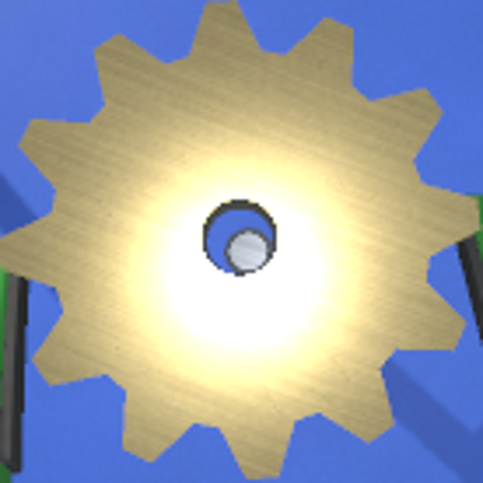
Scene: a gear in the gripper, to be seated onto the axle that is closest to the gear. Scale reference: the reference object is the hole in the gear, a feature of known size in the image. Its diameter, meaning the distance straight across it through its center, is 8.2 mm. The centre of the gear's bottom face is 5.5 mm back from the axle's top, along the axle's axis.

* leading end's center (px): (240, 242)
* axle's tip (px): (248, 251)
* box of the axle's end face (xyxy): [229, 233, 266, 270]
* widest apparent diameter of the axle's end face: 37 px
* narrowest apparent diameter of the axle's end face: 36 px
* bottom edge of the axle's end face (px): (248, 270)
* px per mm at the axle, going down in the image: 7.7
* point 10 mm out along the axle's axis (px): (238, 242)
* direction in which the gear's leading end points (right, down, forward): [-0.06, 0.20, 0.98]
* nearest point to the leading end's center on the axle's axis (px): (243, 246)
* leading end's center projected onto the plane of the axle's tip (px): (245, 247)

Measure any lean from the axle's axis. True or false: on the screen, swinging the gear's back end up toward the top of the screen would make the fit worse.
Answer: False

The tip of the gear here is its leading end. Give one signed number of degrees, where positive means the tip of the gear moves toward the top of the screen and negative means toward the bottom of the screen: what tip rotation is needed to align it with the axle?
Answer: -5

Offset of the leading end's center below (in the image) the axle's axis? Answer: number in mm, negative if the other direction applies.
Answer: -0.5

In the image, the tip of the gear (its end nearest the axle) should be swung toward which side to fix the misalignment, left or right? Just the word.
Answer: right
